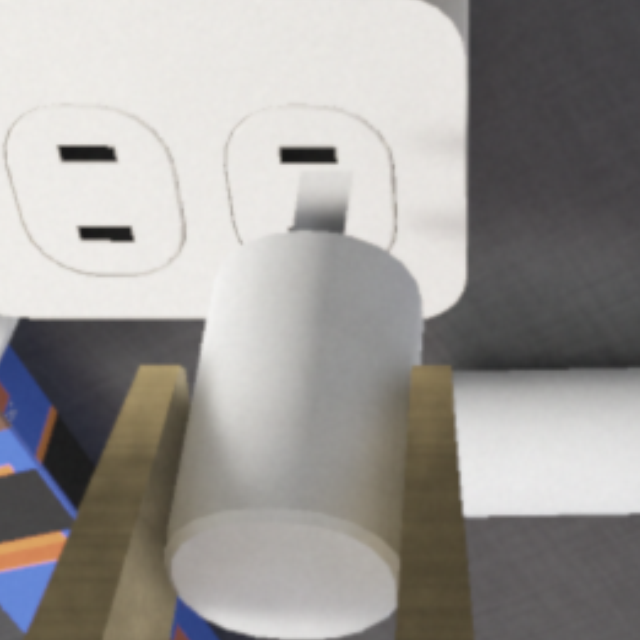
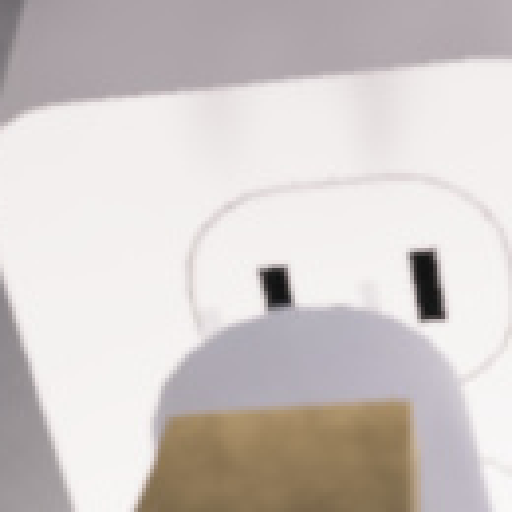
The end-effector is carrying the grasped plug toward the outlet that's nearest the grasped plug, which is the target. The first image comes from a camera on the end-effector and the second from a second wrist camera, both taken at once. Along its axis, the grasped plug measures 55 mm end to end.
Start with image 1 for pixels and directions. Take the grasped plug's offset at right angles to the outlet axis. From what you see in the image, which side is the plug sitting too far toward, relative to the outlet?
The right
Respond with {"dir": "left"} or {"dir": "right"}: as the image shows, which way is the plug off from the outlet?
{"dir": "right"}
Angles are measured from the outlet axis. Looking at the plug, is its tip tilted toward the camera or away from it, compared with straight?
toward
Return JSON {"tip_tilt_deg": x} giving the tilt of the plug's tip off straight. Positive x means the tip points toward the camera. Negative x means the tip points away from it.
{"tip_tilt_deg": 6.9}
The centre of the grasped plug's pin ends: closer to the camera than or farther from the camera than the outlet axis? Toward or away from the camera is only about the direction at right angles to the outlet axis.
Closer
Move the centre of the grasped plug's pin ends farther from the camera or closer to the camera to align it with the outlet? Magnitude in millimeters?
4.7 mm farther
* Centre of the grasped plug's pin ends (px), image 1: [331, 211]
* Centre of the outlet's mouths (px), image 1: [312, 196]
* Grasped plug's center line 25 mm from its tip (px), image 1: [312, 361]
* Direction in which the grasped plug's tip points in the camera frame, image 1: [0.03, -0.80, 0.60]
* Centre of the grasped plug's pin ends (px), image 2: [294, 323]
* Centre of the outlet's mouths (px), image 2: [353, 294]
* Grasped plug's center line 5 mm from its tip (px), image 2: [300, 359]
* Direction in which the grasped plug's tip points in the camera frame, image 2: [-0.19, -0.67, 0.72]
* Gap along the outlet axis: 9.0 mm
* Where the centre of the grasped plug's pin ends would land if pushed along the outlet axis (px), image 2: [298, 263]
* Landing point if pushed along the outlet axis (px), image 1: [337, 170]
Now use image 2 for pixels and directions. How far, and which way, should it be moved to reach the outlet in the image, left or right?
4.8 mm right
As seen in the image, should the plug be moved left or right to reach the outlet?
Right
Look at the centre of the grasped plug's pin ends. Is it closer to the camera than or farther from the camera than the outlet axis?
Closer
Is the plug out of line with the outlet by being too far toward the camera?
Yes
